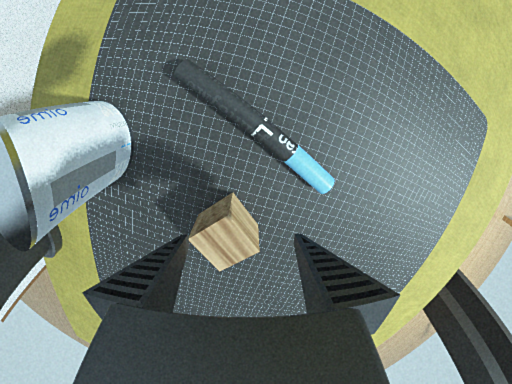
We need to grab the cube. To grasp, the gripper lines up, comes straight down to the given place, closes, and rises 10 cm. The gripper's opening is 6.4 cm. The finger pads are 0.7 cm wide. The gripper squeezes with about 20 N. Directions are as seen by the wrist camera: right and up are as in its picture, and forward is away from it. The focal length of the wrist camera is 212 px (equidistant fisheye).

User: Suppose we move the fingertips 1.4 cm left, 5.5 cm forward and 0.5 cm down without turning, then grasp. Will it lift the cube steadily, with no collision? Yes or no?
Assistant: Yes

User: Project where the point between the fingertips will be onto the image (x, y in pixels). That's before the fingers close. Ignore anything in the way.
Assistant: [229, 231]

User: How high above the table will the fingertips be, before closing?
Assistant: 0.7 cm
